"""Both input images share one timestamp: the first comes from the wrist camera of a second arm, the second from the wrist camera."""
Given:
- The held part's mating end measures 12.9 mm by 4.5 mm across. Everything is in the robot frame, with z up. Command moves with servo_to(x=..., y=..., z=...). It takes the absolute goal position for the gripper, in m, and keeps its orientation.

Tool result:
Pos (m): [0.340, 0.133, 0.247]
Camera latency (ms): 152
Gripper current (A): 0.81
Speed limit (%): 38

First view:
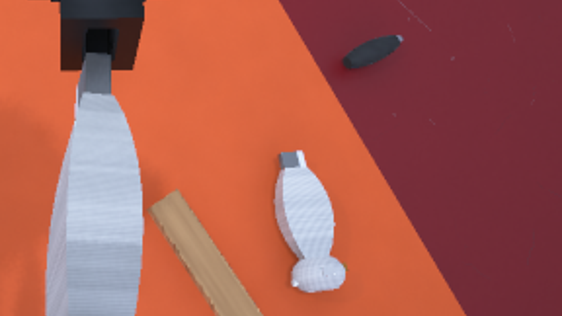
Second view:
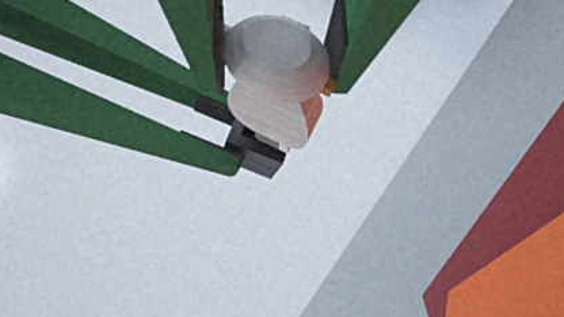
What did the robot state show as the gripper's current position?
[0.340, 0.133, 0.247]
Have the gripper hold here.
servo_to(x=0.340, y=0.133, z=0.247)
